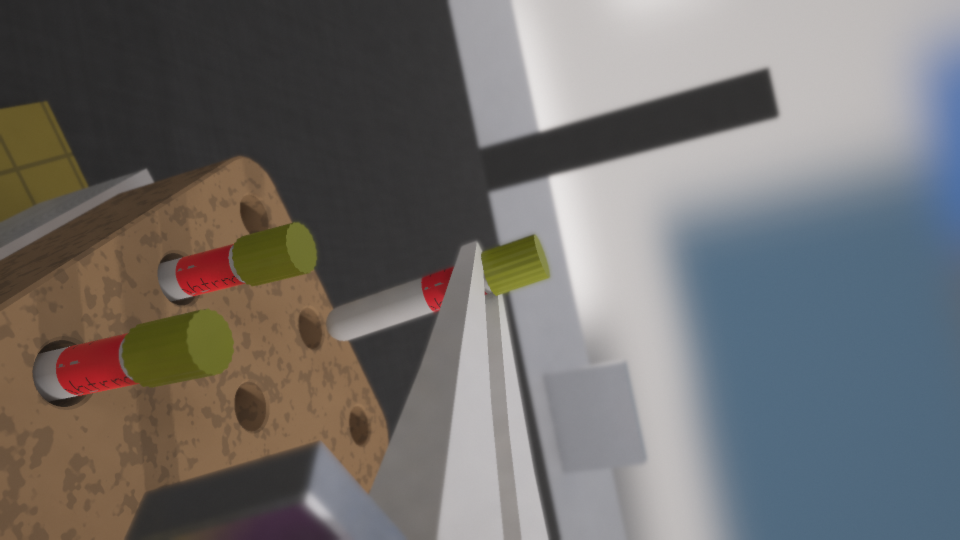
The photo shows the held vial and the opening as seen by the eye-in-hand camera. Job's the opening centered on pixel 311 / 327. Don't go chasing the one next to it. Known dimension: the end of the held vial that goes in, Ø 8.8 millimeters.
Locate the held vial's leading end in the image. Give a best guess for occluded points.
(328, 328)
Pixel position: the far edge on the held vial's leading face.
(332, 327)
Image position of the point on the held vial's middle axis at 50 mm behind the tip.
(513, 265)
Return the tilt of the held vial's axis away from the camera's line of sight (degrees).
63°
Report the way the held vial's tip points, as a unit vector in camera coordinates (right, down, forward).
[-0.92, 0.31, 0.24]
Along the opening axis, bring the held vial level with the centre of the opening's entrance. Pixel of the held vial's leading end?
(270, 340)
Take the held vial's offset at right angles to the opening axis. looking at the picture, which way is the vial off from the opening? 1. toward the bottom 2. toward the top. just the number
1
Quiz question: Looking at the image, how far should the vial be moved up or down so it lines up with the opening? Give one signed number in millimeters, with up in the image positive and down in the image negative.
+1.0 mm
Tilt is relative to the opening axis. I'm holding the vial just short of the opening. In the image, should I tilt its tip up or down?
Up
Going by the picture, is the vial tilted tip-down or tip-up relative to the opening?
tip-down
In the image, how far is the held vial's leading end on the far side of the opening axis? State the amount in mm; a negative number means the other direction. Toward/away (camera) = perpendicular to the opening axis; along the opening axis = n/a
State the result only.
-20.2
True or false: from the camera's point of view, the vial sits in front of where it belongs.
True
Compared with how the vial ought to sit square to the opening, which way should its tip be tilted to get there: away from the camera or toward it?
Away from the camera
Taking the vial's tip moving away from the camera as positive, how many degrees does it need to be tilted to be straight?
4°
